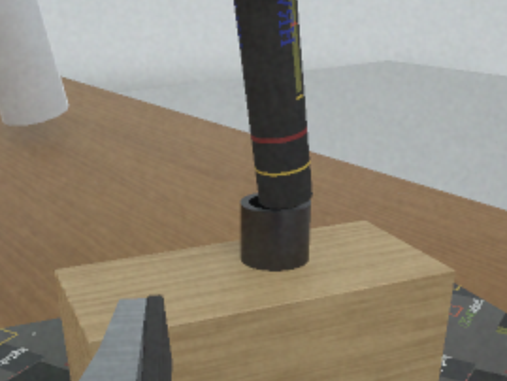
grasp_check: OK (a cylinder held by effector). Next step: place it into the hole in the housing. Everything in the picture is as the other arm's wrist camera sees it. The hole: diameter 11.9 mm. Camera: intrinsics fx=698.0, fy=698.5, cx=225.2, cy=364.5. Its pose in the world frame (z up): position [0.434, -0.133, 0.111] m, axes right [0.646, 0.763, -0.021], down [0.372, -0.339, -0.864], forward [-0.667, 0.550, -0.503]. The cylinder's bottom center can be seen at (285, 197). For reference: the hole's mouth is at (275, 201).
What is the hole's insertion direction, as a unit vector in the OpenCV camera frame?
[0.02, 0.86, 0.50]
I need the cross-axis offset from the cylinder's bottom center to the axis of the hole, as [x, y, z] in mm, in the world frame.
[-2.8, -0.2, 0.0]
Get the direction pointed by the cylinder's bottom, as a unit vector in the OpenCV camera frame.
[0.15, 0.79, 0.59]
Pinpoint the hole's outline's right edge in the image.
(302, 201)
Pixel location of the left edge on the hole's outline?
(248, 201)
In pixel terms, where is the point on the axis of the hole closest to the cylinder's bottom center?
(275, 194)
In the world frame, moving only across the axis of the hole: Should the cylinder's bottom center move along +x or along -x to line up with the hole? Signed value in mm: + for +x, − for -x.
-2.8
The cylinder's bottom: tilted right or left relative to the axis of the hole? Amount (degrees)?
Right, 7°
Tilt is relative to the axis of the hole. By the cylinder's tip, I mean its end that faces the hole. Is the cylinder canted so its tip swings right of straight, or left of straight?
Right
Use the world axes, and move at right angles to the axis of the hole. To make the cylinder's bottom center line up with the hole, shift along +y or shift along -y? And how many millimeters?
-y, 0.2 mm
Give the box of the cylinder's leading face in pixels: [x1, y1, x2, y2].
[259, 186, 312, 208]
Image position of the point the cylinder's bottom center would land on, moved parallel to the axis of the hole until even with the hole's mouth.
(285, 204)
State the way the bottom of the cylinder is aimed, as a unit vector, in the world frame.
[0.00, 0.17, -0.99]
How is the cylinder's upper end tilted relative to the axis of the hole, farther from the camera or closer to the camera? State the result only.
Closer
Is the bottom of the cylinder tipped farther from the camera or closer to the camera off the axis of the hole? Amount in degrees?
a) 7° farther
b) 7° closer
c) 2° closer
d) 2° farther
a
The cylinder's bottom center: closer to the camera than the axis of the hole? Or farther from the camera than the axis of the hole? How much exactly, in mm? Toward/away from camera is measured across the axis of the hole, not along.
Closer, 1.8 mm
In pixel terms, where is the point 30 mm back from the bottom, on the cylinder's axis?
(270, 49)
